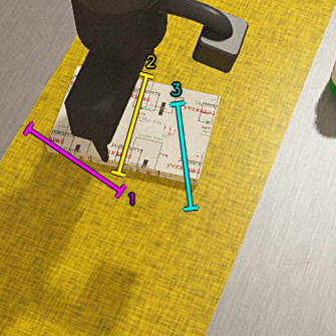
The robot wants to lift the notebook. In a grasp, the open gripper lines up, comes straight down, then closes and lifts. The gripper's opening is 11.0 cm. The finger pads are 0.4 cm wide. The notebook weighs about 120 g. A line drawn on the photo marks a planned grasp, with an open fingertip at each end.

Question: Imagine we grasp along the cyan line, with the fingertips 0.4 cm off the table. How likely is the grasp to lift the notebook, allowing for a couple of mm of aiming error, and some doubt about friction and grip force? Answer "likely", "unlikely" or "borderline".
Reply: unlikely
